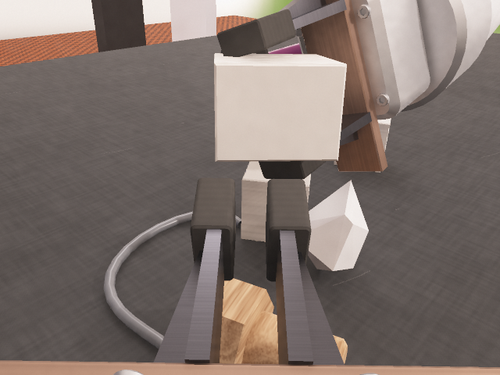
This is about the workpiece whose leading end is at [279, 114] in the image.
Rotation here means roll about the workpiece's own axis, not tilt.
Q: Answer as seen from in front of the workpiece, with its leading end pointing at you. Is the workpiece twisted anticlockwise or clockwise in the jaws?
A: clockwise

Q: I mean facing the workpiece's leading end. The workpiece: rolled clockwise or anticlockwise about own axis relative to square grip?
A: clockwise
